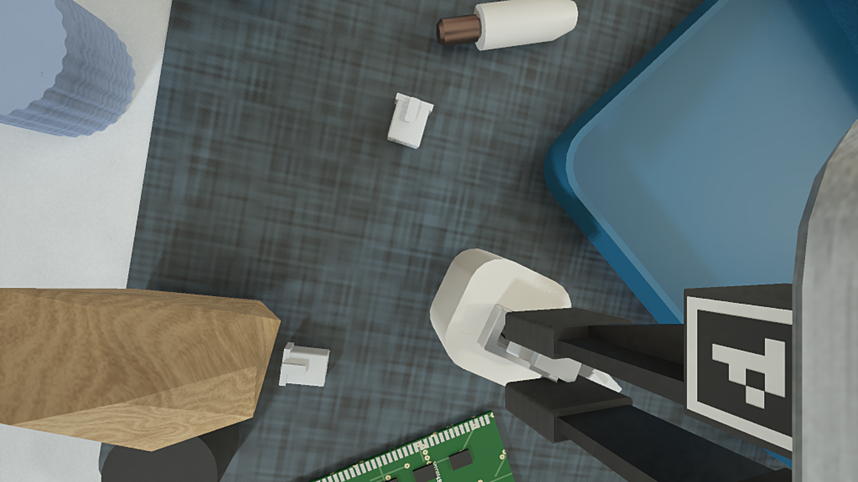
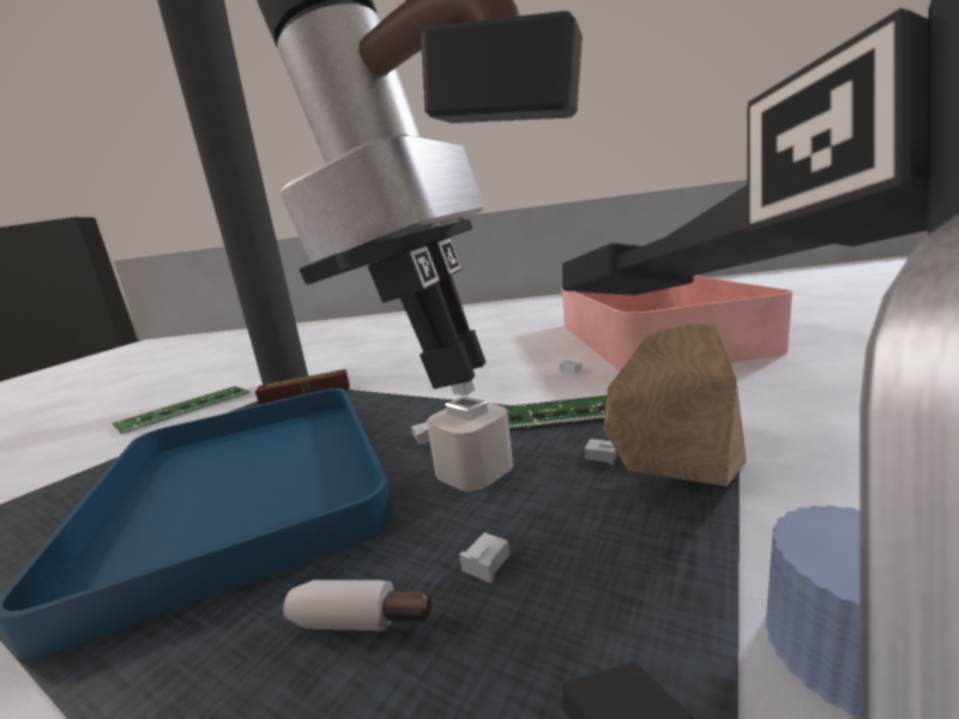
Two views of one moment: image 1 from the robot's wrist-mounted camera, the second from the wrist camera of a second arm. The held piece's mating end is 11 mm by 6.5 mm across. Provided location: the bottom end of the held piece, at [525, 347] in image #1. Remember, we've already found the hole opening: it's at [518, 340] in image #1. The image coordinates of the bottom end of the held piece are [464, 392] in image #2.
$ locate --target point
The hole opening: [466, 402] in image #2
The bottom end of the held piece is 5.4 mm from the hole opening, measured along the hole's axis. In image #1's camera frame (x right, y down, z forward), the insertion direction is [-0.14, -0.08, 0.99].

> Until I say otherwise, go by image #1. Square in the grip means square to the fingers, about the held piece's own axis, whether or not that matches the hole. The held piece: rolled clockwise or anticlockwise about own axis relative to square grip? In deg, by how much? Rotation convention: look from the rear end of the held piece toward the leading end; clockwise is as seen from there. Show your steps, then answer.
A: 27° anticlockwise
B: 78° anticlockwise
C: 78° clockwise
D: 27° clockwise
Across its leading end, its midline runs from [521, 358] to [530, 336]
Square in the fingers, that would run from [525, 359] to [525, 335]
So it's rolled about 27° clockwise
=> D

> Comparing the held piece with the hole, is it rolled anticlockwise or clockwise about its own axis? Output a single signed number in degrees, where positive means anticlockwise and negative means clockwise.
-3

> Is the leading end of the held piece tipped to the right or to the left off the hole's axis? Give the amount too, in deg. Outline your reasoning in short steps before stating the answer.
Leading end at [525, 347]
10 mm back along its center line: [548, 357]
If it were straight, that would be at [540, 360]
The difference has a component of 7.8 px to the right
At about 3.84 px/mm, that's 7.8 / 3.84 = 2.0 mm
Its rear end leans asin(2.0 / 10) = 12° that way, so its leading end points to the left
=> Left, 12°

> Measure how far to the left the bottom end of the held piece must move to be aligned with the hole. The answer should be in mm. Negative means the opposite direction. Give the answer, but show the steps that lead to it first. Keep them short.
Leading end at [525, 347], hole at [518, 340]
Gap along the axis ≈ 5.4 mm
Pushed straight in, it lands at [518, 341]
Its miss has a component of 0.0 px to the right
Scale that way ≈ 3.38 px/mm
Offset = 0.0 / 3.38 = 0.0 mm
=> 0.0

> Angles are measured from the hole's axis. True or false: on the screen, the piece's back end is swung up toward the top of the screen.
True

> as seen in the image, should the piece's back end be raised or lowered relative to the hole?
it should be lowered.

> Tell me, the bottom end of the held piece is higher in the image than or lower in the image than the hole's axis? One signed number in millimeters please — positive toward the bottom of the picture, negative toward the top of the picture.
0.1
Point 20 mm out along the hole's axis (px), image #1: [548, 367]
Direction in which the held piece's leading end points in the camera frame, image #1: [-0.34, 0.00, 0.94]
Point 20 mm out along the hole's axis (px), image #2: [460, 364]
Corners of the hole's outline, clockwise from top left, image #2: [452, 402], [463, 398], [479, 401], [469, 407]
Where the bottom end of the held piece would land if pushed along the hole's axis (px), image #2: [466, 402]
